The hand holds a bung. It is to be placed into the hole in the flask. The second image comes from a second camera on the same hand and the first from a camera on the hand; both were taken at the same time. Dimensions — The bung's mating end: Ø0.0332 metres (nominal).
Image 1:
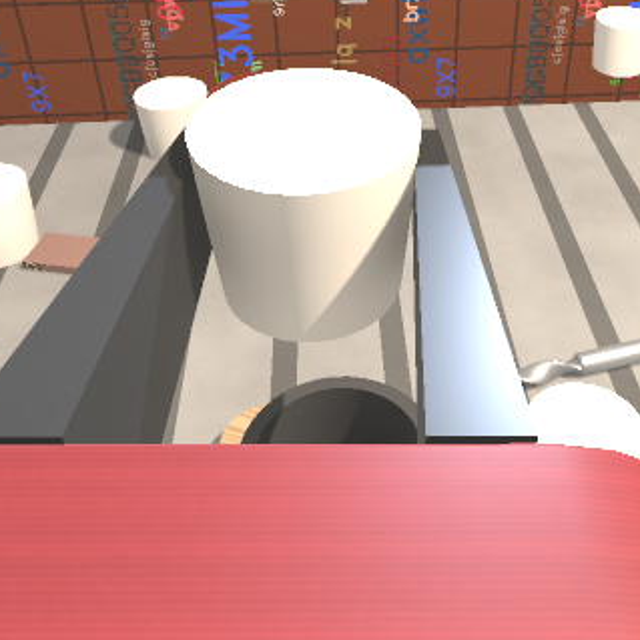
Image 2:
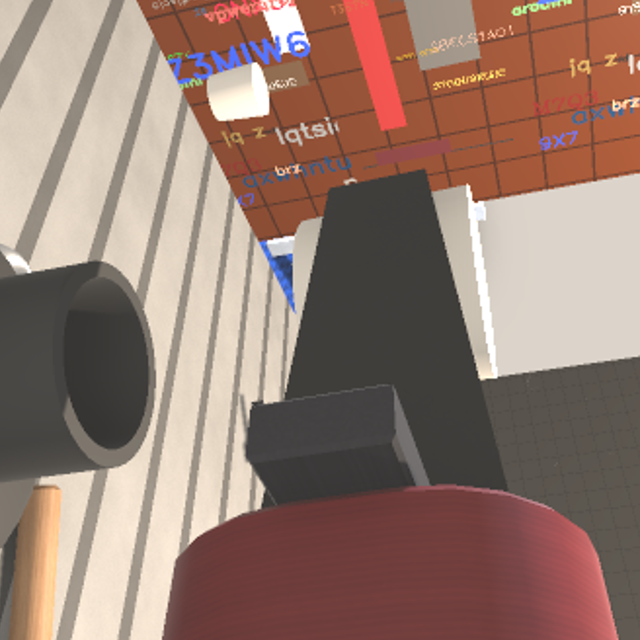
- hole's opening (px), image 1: (338, 453)
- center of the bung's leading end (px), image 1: (313, 276)
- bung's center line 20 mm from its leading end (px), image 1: (308, 184)
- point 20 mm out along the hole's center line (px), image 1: (334, 384)
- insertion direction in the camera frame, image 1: [-0.01, 0.83, 0.56]
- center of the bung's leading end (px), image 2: (316, 300)
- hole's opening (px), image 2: (110, 361)
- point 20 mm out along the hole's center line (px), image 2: (205, 346)
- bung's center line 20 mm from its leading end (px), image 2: (420, 287)
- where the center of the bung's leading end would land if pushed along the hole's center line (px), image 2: (108, 335)
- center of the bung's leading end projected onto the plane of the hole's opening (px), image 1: (324, 436)
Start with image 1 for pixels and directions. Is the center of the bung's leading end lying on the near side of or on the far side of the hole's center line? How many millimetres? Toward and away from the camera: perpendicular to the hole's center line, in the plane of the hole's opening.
4.4 mm to the far side
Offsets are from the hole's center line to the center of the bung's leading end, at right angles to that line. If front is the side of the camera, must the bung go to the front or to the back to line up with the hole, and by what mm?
To the front, 4.4 mm.
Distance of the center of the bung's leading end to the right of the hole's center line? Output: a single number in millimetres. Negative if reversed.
-2.6
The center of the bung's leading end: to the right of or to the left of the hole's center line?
left
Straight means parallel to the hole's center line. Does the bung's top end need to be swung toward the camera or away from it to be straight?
The top end needs to be swung away from the camera.
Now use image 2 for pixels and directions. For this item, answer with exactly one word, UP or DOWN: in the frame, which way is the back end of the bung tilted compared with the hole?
DOWN
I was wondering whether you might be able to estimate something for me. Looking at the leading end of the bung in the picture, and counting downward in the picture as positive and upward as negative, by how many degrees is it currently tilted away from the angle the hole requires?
-2°
